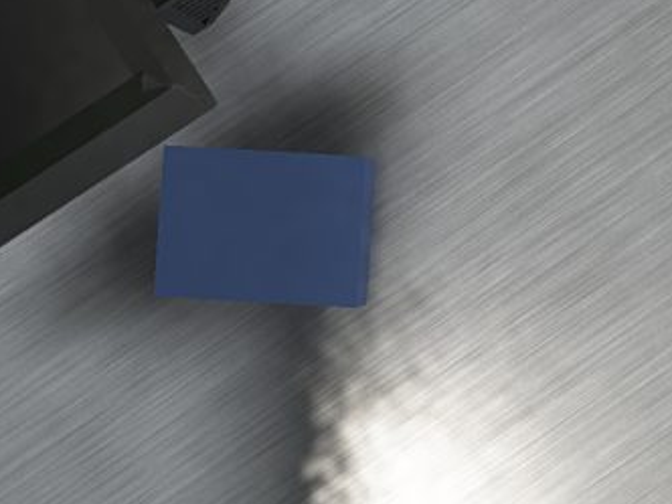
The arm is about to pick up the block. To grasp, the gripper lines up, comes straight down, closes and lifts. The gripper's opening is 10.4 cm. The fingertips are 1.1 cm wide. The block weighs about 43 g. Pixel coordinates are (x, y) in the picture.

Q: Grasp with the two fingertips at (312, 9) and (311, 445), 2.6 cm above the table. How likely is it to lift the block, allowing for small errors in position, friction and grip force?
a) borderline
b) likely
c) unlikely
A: a
